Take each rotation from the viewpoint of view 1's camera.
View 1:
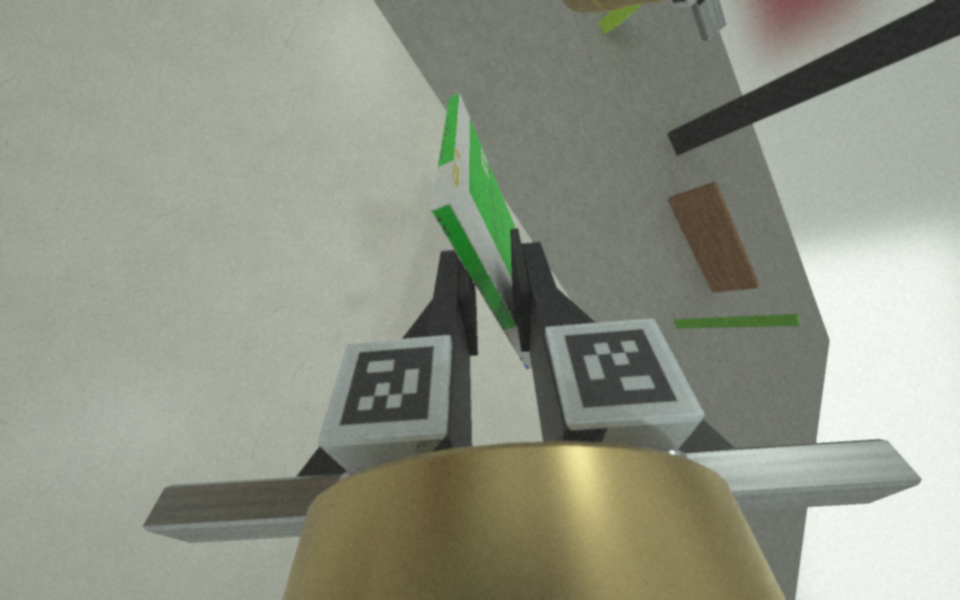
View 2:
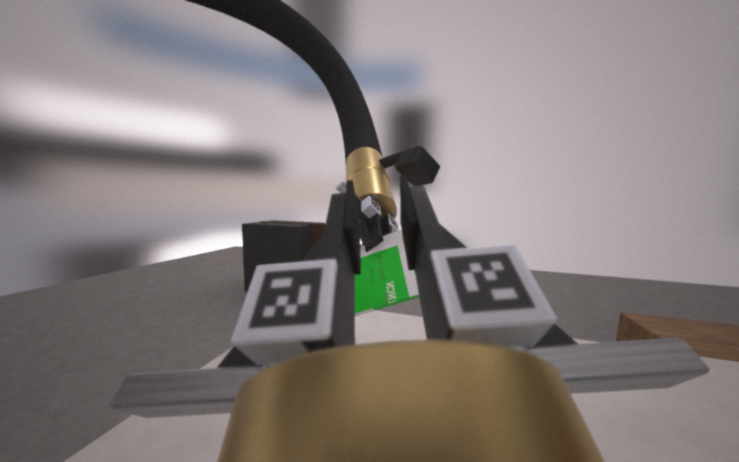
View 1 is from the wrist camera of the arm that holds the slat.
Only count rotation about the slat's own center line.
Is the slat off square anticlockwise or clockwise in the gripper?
Anticlockwise
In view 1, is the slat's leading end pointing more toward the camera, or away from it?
Away
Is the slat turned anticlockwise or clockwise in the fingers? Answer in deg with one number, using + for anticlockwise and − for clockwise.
18
